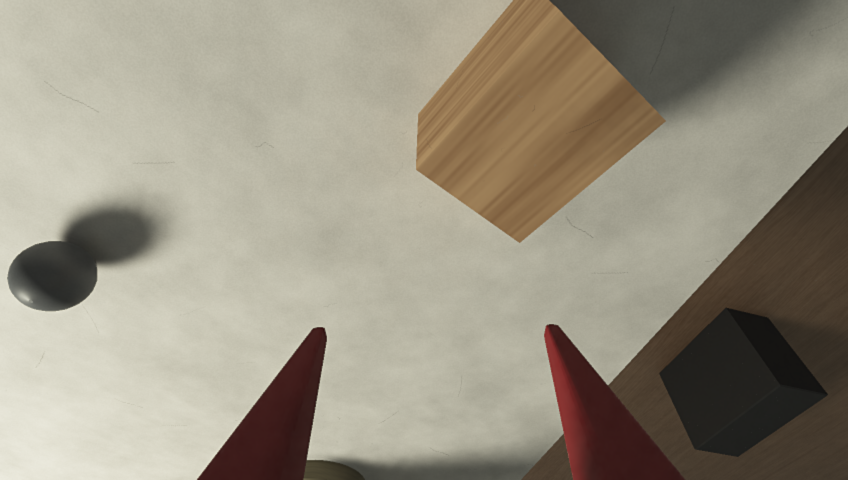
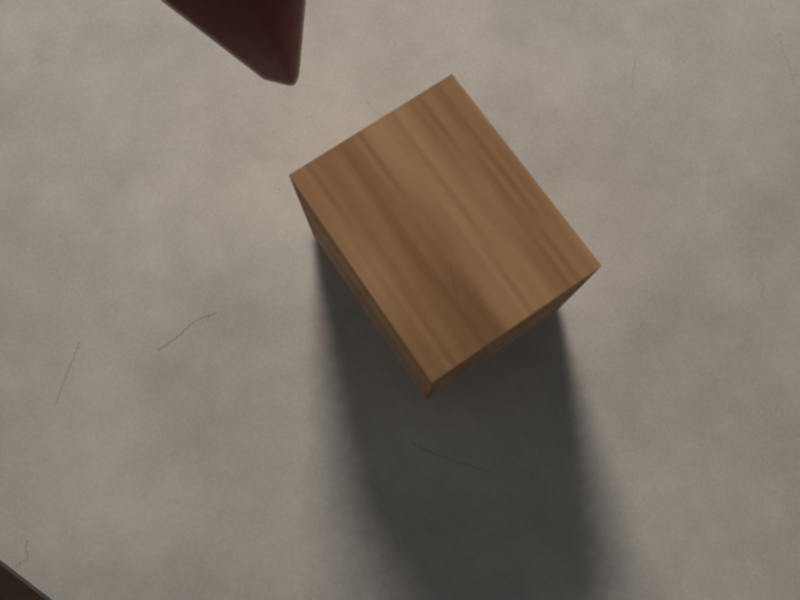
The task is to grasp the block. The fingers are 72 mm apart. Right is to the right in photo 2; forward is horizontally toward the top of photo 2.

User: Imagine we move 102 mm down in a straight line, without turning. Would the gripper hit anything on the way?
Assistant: Yes
